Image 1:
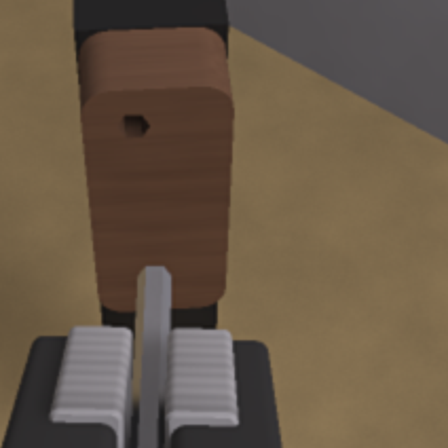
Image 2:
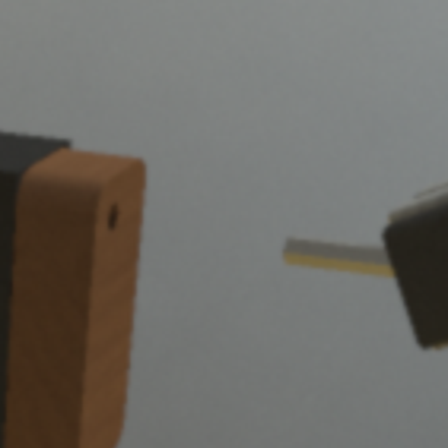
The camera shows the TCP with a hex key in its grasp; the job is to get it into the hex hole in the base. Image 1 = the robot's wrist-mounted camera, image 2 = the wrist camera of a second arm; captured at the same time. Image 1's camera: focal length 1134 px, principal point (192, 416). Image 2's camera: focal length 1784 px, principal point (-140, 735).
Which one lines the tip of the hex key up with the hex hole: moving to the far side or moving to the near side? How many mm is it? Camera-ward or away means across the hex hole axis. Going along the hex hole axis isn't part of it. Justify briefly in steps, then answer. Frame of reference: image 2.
Image 2: leading end at (287, 249), hex hole at (113, 217)
Image 1: leading end at (154, 274), hex hole at (133, 126)
Let g be the gap along the axis, d the offset away from image 2's camera, and s the offset downward in image 2
s ≈ 1.1 mm
In image 2 it looks 30.1 mm out along the axis: 0.95 g + 0.31 d = 30.1
In image 1 it looks 1.6 mm across the axis (right is positive): 0.95 d - 0.3 s = 1.6
Solving: g = 31.0 mm, d = 2.0 mm
Final answer: near side, 2.0 mm
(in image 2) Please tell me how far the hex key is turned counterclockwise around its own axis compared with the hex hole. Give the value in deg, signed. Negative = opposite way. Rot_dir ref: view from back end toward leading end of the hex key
-1
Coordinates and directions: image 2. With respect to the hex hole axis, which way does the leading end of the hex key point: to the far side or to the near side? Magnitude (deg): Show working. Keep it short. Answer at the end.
If it were straight, the hex key would be seen about 77° from end-on
It's seen about 72° from end-on
Its back end leans 77 - 72 = 5° to the near side, so its leading end points to the far side
Final answer: far side, 5°
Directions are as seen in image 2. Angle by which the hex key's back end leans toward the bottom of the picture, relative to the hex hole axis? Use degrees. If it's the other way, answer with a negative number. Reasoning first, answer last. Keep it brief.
Leading end at (287, 249)
10 mm back along its center line: (344, 256)
If it were straight, that would be at (345, 257)
The difference has a component of 0.9 px toward the top of the picture
At about 6.18 px/mm, that's 0.9 / 6.18 = 0.1 mm
Its back end leans asin(0.1 / 10) = 1° that way, so its leading end points toward the bottom of the picture
Final answer: -1
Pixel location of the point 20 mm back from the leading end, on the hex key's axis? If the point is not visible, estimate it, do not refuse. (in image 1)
(150, 377)
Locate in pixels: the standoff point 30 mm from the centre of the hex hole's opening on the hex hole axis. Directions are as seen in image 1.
(143, 262)
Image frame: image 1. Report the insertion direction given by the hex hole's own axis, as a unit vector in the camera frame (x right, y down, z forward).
[-0.08, -0.83, 0.55]
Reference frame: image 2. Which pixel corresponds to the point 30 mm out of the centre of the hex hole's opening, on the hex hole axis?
(279, 241)
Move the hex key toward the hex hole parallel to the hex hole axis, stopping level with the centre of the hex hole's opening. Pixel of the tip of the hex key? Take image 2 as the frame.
(115, 224)
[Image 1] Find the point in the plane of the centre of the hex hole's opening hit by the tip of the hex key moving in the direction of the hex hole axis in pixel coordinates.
(143, 133)
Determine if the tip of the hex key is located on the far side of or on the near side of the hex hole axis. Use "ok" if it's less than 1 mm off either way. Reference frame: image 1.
far side
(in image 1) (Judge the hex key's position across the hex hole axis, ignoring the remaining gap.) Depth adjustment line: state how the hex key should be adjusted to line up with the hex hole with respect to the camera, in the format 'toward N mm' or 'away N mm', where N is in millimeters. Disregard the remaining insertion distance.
toward 1.7 mm
